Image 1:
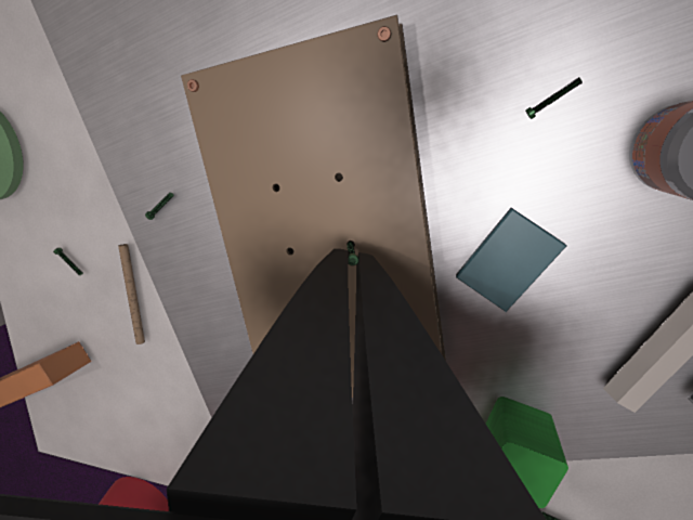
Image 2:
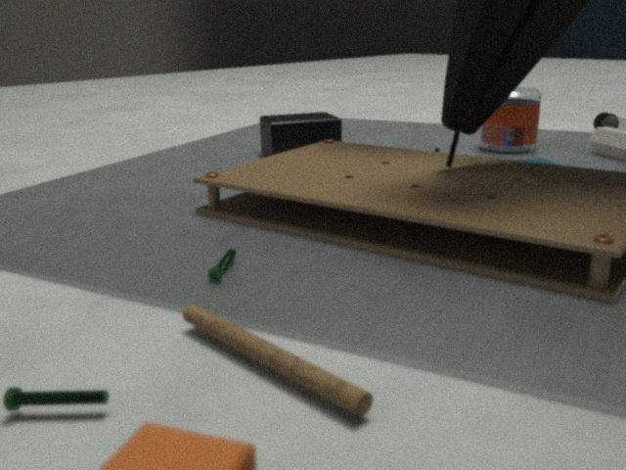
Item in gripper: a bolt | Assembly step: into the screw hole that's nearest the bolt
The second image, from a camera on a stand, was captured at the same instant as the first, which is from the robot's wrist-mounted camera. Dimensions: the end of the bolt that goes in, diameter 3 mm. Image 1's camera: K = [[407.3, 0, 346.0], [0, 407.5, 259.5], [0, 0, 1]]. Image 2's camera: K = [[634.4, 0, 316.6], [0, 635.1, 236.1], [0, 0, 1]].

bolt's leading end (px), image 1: (350, 245)
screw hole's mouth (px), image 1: (350, 244)
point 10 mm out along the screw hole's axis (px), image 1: (344, 250)
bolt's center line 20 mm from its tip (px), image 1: (352, 260)
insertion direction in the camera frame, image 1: [0.26, -0.29, 0.92]
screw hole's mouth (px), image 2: (448, 170)
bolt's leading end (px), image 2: (448, 167)
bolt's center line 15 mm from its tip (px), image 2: (457, 130)
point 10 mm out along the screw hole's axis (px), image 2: (449, 146)
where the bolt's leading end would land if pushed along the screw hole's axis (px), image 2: (448, 170)
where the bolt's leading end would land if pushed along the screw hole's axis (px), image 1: (351, 244)

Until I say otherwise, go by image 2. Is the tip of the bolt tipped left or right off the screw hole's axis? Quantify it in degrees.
left, 11°

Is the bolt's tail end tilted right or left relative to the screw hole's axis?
right

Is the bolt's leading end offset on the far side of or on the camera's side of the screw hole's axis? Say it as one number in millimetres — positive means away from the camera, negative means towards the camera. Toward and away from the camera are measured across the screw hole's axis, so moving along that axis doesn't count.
0

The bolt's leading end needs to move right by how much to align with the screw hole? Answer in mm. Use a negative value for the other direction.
0

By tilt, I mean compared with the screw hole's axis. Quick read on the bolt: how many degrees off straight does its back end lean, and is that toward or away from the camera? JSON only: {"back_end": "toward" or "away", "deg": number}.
{"back_end": "away", "deg": 13}
